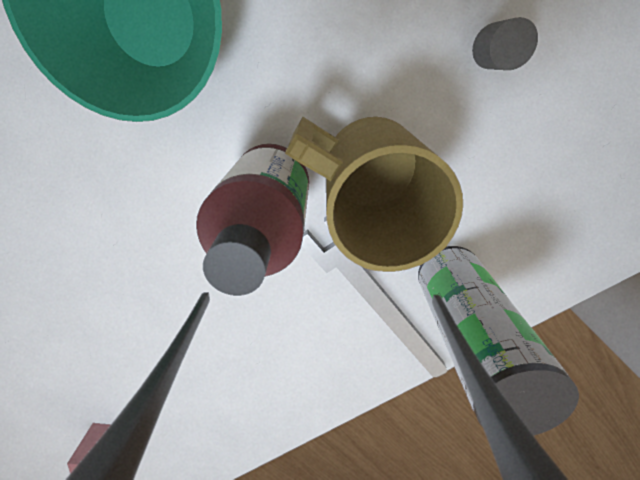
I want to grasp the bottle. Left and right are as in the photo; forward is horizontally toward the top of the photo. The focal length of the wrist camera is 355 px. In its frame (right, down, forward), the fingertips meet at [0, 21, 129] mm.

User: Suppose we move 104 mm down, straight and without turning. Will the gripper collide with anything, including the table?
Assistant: Yes
